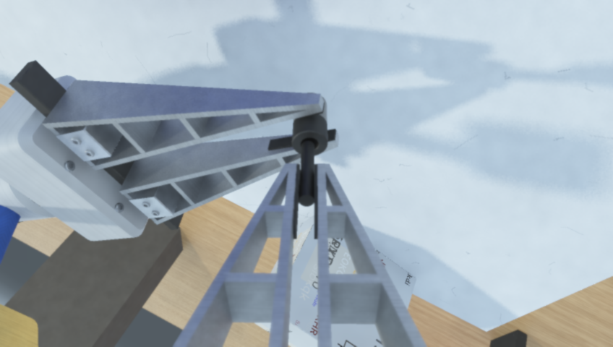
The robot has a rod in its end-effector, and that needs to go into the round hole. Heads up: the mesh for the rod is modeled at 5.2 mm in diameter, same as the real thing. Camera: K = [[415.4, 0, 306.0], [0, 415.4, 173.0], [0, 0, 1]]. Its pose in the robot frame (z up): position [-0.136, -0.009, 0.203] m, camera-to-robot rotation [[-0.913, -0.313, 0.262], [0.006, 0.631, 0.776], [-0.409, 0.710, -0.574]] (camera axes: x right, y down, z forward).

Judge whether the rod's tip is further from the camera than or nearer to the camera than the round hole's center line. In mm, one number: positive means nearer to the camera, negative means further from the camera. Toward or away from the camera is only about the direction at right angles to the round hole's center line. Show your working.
Tip at (307, 146), round hole at (309, 144)
Gap along the axis ≈ 2.7 mm
Pushed straight in, it lands at (308, 141)
Its miss has a component of 2.8 px nearer to the camera
Scale that way ≈ 1.78 px/mm
Offset = 2.8 / 1.78 = 1.6 mm
Answer: +1.6

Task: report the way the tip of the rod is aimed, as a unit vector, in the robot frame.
[0.38, 0.22, -0.90]

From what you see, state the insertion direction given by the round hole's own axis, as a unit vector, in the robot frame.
[0.39, 0.03, -0.92]

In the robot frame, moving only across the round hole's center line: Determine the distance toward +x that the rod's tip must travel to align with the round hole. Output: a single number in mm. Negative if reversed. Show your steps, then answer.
Move to the right ≈ 0.7 mm, along [-0.92, 0.02, -0.39]
Move further from the camera ≈ 1.6 mm, along [0.00, 1.00, 0.04]
x: 0.7 × -0.92 + 1.6 × 0.0 = -0.6 mm
Answer: -0.6

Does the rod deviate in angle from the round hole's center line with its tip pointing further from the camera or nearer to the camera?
further

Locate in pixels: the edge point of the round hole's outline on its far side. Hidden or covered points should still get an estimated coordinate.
(309, 150)

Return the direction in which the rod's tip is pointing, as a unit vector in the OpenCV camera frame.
[0.02, -0.62, 0.79]

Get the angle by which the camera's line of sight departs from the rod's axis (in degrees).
34

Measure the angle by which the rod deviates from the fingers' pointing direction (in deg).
1
